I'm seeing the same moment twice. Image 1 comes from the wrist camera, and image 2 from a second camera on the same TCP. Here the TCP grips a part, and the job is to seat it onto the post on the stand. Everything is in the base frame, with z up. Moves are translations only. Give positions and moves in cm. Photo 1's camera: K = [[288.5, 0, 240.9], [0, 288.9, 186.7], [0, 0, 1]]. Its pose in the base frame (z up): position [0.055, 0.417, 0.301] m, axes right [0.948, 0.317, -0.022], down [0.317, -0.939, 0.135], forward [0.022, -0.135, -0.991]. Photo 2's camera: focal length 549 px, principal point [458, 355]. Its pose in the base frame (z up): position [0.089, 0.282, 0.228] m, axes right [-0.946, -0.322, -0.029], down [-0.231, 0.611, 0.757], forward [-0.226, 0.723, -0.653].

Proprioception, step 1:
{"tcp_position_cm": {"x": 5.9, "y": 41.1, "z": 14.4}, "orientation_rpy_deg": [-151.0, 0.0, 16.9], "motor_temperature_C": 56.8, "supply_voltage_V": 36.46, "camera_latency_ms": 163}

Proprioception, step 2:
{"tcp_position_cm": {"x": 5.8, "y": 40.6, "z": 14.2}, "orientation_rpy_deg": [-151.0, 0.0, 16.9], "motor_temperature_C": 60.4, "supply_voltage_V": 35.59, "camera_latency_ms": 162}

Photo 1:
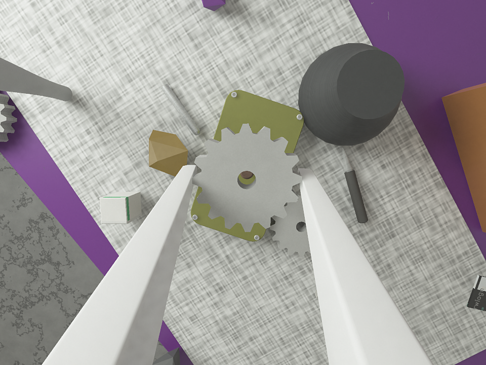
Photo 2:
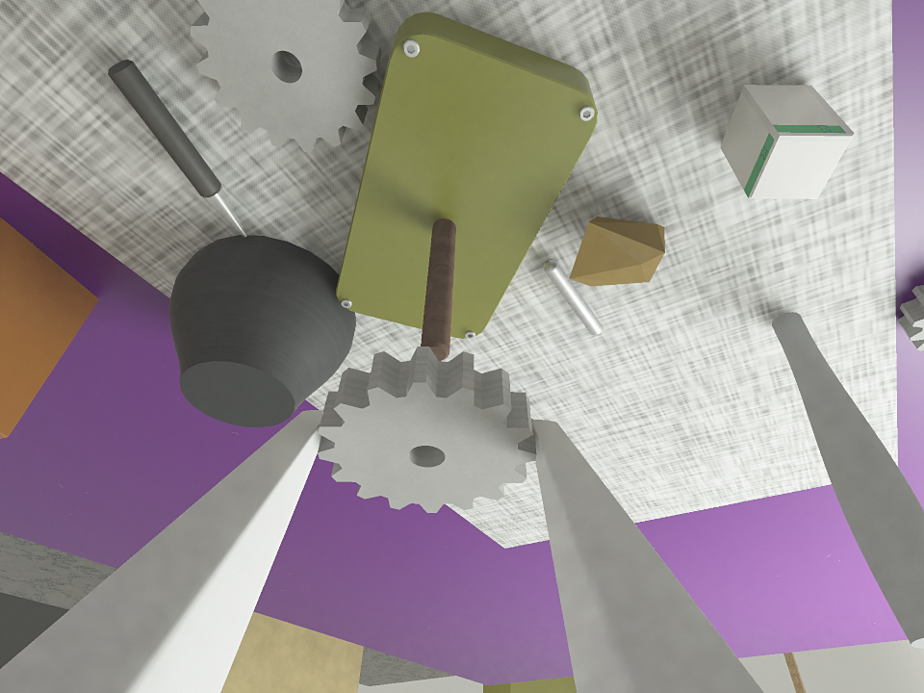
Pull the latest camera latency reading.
162 ms
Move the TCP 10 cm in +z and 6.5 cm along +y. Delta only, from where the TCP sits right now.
{"x": 0.0, "y": 6.5, "z": 10.0}
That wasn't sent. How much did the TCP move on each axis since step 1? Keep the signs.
{"x": -0.1, "y": -0.5, "z": -0.2}
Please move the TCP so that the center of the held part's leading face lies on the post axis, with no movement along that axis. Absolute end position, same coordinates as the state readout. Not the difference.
{"x": 5.8, "y": 40.6, "z": 14.2}
